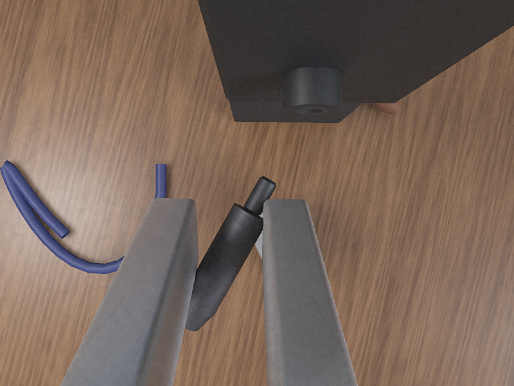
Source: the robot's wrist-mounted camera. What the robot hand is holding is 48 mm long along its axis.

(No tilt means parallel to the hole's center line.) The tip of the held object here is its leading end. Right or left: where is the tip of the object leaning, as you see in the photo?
right
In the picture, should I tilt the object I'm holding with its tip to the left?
Yes
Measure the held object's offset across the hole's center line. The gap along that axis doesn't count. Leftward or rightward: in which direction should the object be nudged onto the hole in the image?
Rightward
